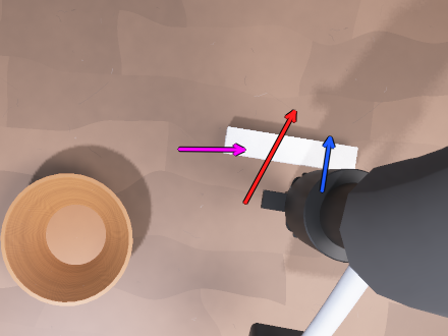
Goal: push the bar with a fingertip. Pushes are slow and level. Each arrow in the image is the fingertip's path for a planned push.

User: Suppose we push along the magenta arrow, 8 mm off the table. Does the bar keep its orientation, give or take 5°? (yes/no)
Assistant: yes
